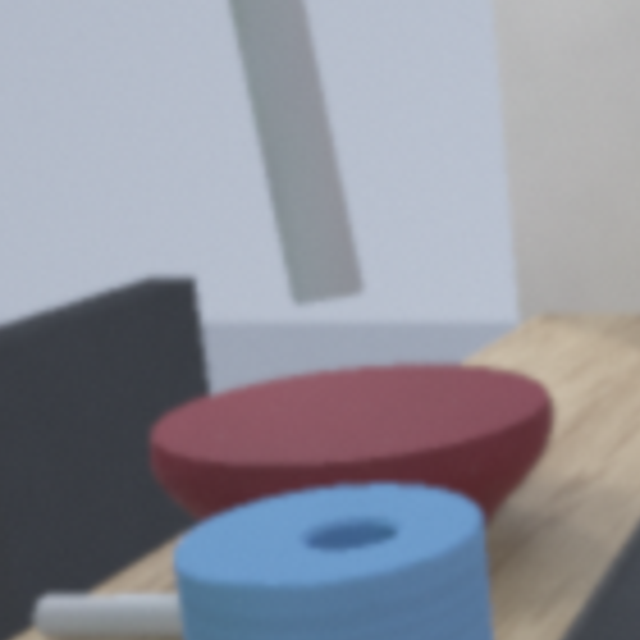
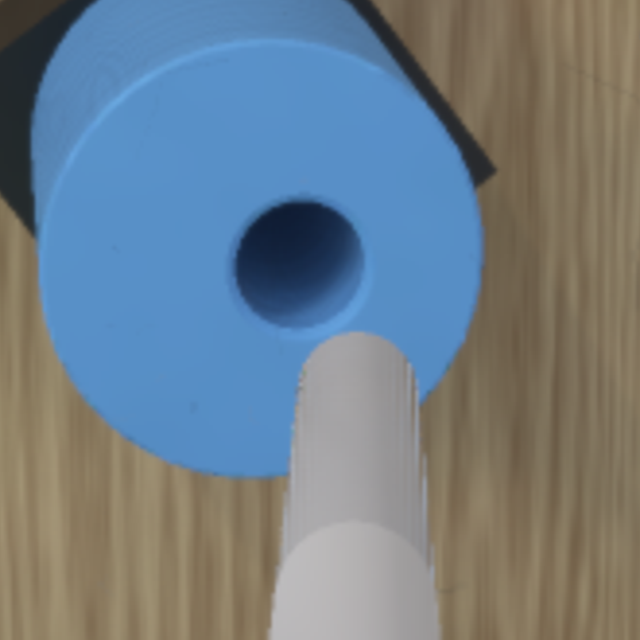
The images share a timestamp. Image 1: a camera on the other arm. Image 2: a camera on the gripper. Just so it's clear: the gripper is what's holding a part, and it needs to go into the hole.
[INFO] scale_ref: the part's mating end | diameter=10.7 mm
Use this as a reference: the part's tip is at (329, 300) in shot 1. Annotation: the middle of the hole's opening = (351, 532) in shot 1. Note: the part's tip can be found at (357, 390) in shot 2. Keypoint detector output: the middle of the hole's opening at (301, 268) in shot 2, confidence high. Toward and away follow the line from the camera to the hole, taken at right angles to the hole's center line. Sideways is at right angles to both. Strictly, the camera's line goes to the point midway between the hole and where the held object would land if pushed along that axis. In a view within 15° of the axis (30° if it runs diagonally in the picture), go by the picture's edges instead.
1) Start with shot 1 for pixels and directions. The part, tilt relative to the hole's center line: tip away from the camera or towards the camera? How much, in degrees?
10° towards

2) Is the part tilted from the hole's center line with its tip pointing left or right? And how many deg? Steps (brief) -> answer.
Tip at (329, 300)
30 mm back along its center line: (287, 101)
If it were straight, that would be at (307, 98)
The difference has a component of 19.6 px left
At about 7.05 px/mm, that's 19.6 / 7.05 = 2.8 mm
Its back end leans asin(2.8 / 30) = 5° that way, so its tip points right
So: 5° right
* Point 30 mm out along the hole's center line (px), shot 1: (330, 345)
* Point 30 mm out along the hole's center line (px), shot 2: (345, 375)
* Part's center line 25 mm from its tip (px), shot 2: (356, 478)
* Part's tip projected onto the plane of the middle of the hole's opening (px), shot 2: (301, 256)
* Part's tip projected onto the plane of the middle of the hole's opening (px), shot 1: (355, 530)

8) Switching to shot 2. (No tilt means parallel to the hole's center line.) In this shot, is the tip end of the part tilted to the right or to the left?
It's tilted to the right.

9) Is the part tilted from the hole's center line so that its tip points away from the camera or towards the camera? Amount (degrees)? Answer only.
9° away
